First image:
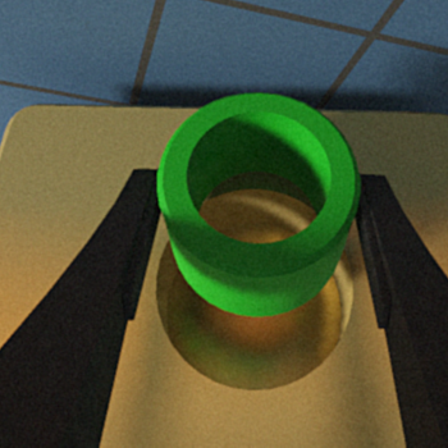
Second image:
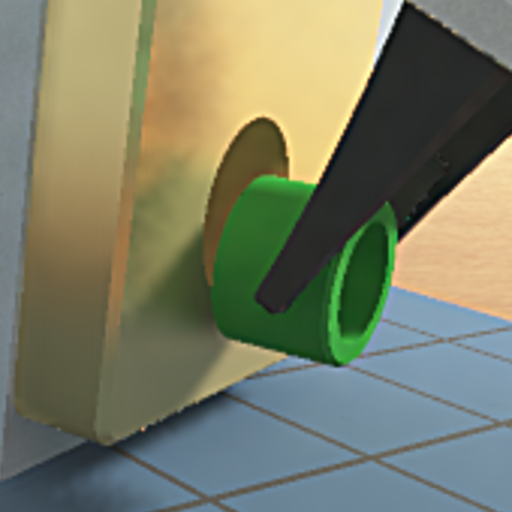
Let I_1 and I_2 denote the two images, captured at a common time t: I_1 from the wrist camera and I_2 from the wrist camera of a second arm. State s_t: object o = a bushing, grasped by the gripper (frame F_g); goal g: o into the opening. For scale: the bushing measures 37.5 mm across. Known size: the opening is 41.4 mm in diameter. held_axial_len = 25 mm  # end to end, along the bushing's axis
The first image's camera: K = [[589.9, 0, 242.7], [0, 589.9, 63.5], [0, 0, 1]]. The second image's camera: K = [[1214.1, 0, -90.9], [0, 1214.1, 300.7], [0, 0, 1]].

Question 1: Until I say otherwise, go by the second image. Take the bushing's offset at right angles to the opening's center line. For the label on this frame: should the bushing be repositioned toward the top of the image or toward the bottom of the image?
Top
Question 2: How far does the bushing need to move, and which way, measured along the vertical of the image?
10 mm toward the top
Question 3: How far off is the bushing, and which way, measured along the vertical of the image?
10 mm toward the bottom
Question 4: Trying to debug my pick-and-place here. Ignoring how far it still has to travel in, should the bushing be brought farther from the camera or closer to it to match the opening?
Closer
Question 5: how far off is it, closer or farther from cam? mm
farther, 2 mm
